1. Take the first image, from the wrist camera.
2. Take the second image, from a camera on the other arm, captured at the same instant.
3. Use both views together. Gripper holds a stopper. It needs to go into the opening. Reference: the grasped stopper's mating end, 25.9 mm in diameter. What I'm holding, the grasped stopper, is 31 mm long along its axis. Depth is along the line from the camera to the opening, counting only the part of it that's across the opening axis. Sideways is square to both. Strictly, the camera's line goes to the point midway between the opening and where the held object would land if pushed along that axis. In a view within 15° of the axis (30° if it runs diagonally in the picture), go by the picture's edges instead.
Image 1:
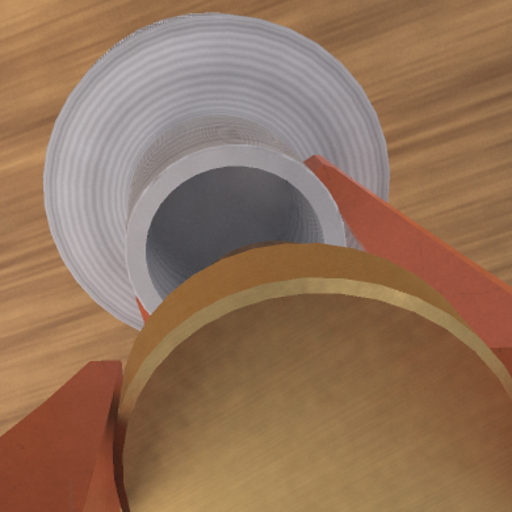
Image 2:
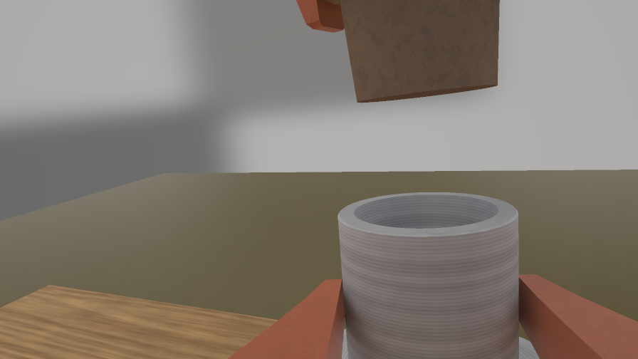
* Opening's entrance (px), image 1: (233, 252)
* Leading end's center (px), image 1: (275, 330)
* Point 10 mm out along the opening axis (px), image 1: (241, 274)
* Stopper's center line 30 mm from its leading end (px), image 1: (315, 469)
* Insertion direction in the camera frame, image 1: [0.11, -0.22, 0.97]
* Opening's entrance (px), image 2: (423, 208)
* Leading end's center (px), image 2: (424, 94)
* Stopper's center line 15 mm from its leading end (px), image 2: (417, 5)
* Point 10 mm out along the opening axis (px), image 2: (421, 157)
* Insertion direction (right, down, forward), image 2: [0.08, 0.98, 0.16]
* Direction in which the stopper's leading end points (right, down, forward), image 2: [0.11, 0.99, 0.13]
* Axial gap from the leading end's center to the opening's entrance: 21.6 mm
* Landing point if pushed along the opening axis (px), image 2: (429, 214)
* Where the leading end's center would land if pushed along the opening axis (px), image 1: (253, 272)

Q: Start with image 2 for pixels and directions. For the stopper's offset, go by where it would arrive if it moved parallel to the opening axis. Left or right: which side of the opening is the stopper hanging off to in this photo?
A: right

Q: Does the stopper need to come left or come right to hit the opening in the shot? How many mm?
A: Left, 1.0 mm

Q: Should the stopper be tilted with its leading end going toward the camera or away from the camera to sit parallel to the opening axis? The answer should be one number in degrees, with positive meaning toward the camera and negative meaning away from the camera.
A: -1

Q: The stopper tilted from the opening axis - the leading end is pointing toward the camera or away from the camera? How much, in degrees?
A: Toward, 1 degree

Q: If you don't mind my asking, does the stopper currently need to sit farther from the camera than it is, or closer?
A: farther

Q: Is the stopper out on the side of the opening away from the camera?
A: No

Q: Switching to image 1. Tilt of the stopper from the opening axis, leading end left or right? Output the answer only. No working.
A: Right

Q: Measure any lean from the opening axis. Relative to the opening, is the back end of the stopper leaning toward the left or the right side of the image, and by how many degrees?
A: Toward the left side, 2 degrees
